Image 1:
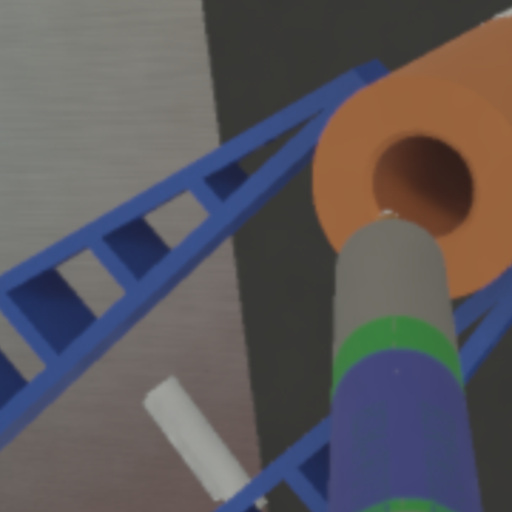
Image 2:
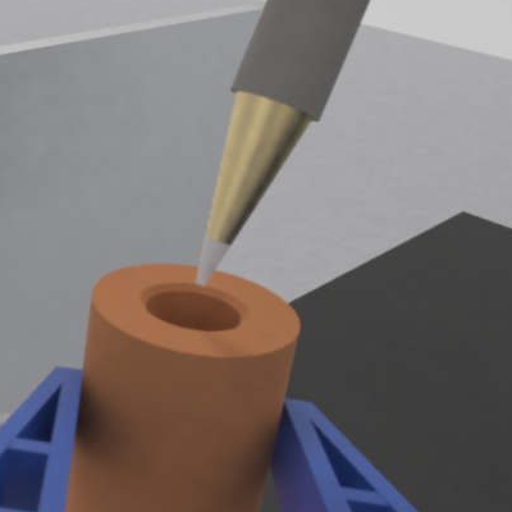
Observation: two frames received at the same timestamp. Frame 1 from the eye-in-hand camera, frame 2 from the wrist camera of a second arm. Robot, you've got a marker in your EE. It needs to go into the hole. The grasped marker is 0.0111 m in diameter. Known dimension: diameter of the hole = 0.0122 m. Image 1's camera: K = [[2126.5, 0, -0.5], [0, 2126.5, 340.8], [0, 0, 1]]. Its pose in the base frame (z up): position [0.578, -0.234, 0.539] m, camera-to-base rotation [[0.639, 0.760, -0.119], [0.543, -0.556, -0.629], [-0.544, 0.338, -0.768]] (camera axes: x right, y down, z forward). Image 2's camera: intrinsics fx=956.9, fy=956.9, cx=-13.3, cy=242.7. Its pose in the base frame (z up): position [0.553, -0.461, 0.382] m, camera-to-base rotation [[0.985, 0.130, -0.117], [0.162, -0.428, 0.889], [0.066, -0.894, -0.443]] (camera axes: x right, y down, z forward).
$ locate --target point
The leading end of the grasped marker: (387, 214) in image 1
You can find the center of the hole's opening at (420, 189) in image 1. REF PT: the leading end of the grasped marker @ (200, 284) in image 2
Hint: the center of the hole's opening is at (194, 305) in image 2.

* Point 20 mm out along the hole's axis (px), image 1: (353, 235)
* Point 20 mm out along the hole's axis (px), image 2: (219, 156)
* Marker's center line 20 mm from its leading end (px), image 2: (263, 132)
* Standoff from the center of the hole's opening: 4.4 mm
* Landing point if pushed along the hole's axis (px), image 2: (194, 316)
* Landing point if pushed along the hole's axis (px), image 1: (401, 205)

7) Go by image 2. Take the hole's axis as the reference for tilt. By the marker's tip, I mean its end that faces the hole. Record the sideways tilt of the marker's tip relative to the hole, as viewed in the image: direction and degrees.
Left, 12°

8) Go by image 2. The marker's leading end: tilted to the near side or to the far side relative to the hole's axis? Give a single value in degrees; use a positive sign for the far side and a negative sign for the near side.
-18

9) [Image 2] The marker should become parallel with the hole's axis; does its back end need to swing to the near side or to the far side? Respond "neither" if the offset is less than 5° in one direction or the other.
Near side

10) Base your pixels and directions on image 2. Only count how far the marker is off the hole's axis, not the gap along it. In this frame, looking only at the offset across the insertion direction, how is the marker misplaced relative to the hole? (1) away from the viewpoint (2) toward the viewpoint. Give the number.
2

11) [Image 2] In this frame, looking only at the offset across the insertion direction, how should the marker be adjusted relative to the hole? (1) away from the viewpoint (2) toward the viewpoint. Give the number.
1

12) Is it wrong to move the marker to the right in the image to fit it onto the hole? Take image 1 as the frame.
No

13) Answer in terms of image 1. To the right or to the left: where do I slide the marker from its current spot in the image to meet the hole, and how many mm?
To the right, 2.1 mm
